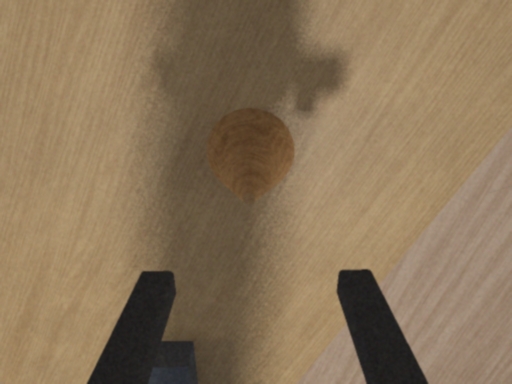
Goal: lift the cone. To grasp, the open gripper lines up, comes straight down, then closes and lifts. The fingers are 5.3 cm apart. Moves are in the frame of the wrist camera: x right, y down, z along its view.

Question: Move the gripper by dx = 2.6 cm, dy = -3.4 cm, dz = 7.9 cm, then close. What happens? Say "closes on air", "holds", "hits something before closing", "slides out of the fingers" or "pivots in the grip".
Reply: hits something before closing

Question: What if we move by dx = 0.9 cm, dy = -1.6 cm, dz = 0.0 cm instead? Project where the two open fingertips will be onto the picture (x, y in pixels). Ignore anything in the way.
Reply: (202, 233) and (363, 232)

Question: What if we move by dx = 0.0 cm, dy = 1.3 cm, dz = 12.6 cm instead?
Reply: (218, 253) and (294, 253)
